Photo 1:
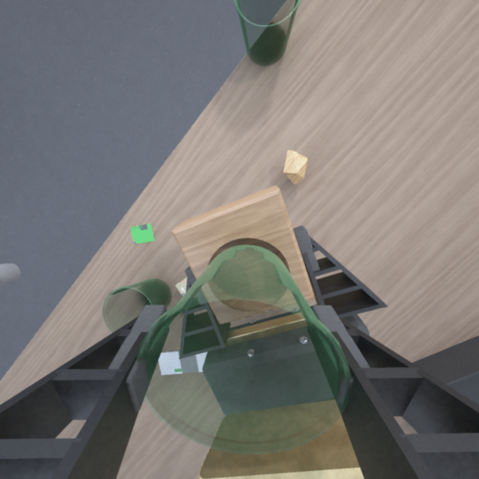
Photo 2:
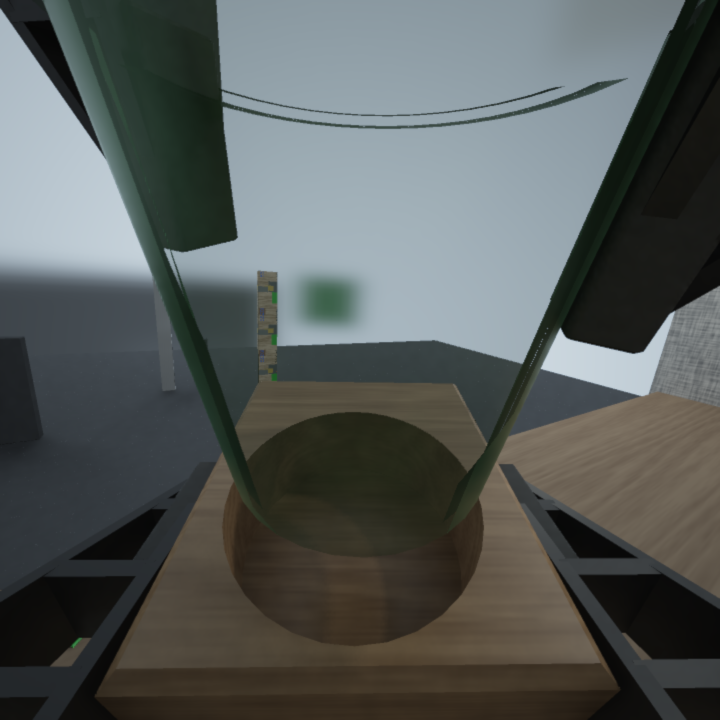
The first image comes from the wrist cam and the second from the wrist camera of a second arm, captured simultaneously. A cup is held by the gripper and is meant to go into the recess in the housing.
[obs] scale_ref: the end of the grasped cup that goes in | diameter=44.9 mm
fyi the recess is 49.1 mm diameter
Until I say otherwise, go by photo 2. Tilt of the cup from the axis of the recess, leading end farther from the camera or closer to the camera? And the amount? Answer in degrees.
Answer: 1° closer

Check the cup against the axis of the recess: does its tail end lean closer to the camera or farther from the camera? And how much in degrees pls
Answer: 1° farther
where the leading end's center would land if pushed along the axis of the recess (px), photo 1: (247, 273)

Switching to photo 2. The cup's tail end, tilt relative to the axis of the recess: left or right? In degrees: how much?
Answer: 0°
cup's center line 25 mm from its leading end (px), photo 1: (244, 315)
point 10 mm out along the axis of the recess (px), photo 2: (355, 450)
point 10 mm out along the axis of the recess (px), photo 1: (247, 286)
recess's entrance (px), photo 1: (247, 277)
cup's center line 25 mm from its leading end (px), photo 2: (363, 307)
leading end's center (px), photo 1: (247, 284)
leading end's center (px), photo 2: (359, 435)
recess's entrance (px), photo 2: (354, 487)
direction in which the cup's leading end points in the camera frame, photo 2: [-0.03, 0.89, 0.45]
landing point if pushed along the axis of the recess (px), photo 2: (358, 478)

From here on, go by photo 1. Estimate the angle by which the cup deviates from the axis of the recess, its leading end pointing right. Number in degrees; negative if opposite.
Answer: 0
